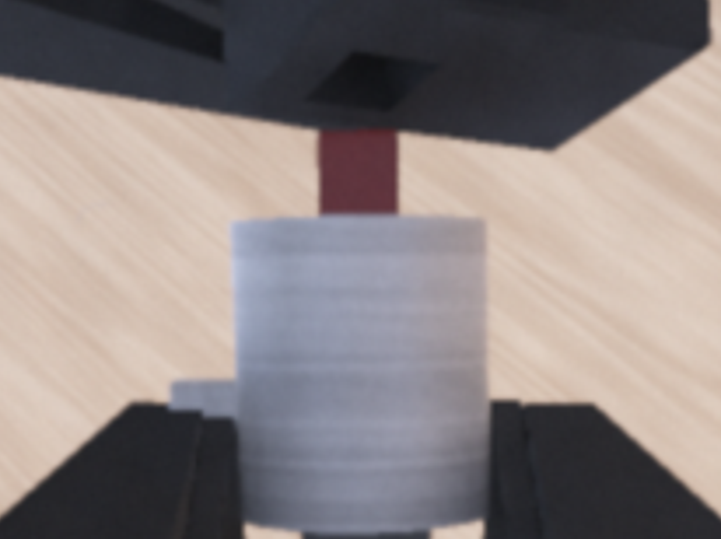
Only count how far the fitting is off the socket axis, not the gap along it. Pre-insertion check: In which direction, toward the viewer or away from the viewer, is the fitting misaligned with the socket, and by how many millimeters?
Away from the viewer, 1.7 mm
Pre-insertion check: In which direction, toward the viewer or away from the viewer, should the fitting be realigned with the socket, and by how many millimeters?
Toward the viewer, 1.7 mm
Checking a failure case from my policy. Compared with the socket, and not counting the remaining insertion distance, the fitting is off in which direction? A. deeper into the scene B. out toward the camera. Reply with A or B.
A
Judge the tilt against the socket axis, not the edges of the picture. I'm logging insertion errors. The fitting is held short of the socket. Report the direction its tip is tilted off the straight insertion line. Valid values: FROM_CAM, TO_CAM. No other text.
TO_CAM
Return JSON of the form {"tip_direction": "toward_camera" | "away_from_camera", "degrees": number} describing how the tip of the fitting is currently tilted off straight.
{"tip_direction": "toward_camera", "degrees": 15.2}
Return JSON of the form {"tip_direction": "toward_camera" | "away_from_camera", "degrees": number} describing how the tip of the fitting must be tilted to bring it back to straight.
{"tip_direction": "away_from_camera", "degrees": 15.2}
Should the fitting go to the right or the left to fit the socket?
It should go to the right.
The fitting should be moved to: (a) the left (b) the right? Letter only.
b
